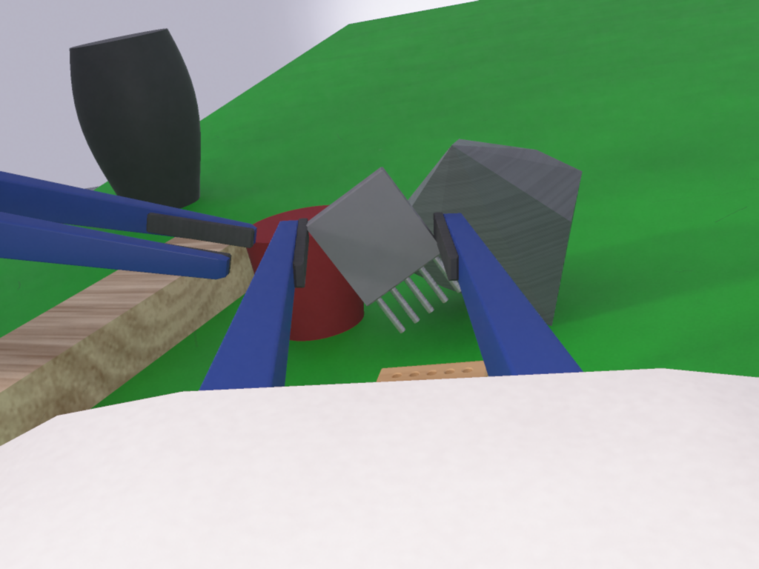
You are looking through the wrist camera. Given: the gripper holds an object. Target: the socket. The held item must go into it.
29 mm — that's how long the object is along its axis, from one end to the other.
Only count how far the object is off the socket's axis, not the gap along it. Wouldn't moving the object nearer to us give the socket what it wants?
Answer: Yes
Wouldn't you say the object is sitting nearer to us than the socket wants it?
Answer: No
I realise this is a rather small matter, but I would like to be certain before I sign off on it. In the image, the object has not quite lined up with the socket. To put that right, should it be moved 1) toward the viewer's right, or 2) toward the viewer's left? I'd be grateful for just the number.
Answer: 2
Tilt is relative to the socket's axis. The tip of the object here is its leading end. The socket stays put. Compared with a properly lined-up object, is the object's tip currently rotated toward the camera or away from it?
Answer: The tip is rotated 5° toward the camera.
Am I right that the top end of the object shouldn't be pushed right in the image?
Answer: No
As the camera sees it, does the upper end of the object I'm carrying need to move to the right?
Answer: Yes
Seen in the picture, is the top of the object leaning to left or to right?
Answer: left
